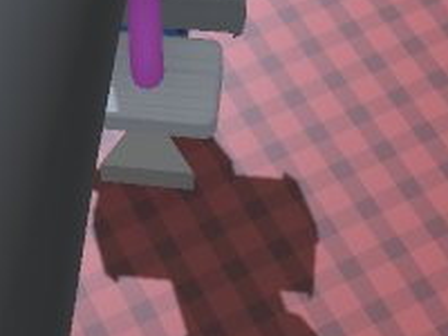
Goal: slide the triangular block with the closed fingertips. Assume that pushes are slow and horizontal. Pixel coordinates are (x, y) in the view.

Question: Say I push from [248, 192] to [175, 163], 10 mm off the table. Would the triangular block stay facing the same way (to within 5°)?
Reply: No.
